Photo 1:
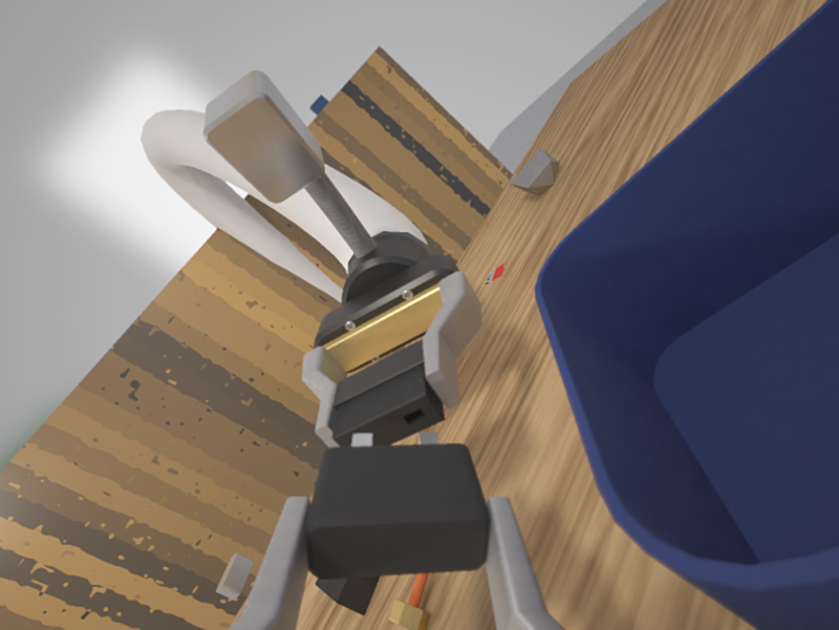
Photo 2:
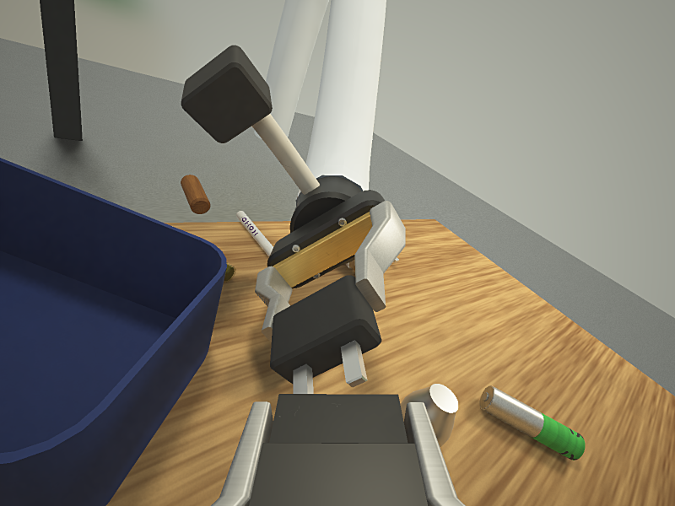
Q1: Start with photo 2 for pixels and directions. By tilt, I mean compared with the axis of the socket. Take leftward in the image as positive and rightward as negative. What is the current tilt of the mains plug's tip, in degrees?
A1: -7°

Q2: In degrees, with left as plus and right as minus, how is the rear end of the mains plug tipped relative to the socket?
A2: +7°

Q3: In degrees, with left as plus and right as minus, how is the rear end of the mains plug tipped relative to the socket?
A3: +7°

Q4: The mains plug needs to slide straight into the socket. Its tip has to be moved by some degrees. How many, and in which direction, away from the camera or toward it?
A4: 8 degrees, toward the camera.

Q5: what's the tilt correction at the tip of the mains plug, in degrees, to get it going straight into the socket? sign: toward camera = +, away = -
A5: +8°

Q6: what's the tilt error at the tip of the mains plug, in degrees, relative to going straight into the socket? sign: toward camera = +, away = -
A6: -8°

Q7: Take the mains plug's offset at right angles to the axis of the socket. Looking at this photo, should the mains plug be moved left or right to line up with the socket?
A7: It should be moved right.

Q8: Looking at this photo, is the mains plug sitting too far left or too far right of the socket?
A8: It's sitting too far left.
